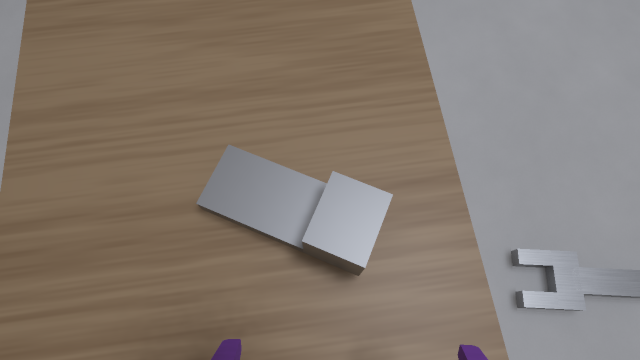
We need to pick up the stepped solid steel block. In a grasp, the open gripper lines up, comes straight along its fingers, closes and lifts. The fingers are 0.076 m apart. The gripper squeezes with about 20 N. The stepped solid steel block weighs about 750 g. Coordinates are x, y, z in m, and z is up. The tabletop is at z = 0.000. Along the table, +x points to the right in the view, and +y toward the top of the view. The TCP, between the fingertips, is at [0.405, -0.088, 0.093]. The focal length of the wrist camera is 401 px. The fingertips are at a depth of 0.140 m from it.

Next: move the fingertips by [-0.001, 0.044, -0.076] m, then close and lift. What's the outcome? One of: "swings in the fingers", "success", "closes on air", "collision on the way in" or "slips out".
slips out
